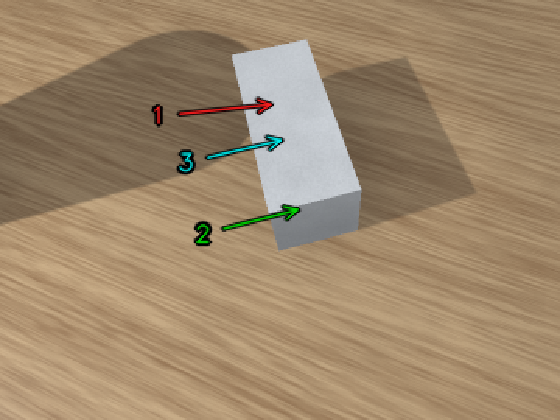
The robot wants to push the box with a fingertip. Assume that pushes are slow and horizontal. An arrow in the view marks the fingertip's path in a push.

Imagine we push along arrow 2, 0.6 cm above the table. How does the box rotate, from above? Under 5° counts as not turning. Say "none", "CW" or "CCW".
CCW
